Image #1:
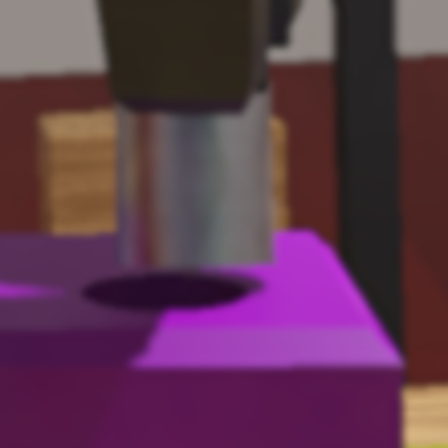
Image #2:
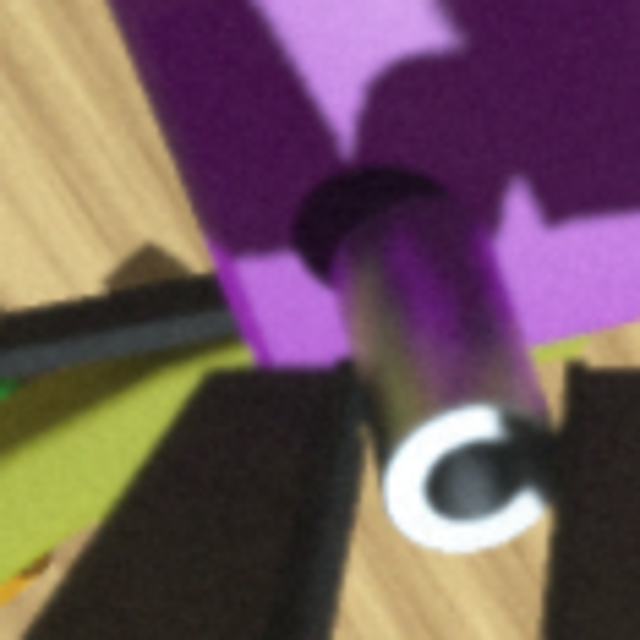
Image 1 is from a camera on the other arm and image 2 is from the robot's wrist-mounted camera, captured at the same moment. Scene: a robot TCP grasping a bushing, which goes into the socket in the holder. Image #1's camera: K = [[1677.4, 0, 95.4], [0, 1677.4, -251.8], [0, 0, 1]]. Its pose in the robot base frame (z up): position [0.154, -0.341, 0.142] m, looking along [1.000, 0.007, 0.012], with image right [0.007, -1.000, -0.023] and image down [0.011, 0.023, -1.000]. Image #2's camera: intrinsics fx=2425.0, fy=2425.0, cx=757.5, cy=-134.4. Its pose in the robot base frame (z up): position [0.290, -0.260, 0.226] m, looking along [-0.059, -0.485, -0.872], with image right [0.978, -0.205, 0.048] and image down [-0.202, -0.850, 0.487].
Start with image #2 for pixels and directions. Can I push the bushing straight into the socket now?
Not yet. Tilt the bushing's rear end 9° left and 3° to the far side, pivoting on its tip. Shift the bushing 2.1 mm left and 1.5 mm to the near side. Then push it straight in.
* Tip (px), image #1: (196, 263)
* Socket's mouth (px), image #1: (164, 291)
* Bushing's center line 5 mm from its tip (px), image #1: (194, 178)
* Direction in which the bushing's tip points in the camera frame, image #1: [0.01, 0.97, -0.25]
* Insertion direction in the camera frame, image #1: [0.01, 1.00, -0.09]
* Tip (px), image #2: (414, 266)
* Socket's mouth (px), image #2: (378, 233)
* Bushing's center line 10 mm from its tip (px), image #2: (443, 370)
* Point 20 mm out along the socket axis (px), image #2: (375, 469)
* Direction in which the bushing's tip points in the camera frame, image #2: [-0.28, -0.43, 0.85]
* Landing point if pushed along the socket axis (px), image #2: (413, 252)
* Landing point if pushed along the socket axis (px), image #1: (196, 285)
